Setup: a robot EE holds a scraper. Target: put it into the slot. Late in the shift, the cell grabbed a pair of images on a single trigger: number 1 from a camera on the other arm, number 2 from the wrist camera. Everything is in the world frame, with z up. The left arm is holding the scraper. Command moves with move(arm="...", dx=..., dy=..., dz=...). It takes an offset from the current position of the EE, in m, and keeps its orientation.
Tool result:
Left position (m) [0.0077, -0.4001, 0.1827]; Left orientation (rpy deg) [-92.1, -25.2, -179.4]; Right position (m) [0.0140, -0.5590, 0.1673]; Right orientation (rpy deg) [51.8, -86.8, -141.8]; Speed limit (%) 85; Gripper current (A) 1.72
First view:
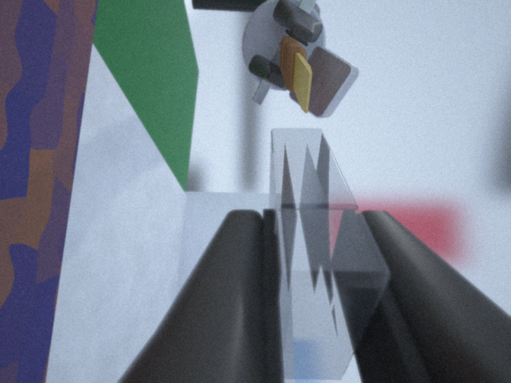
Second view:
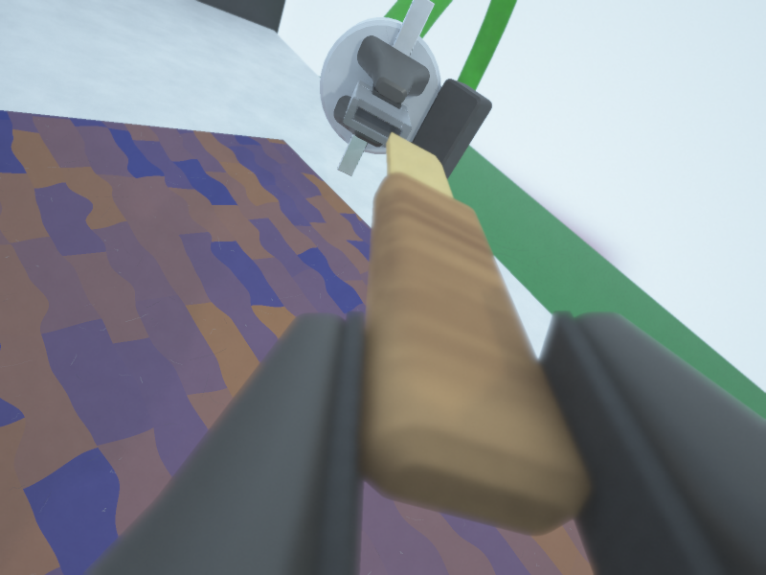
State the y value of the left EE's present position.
-0.4001
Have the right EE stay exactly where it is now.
move(arm="right", dx=0.0000, dy=0.0000, dz=0.0000)
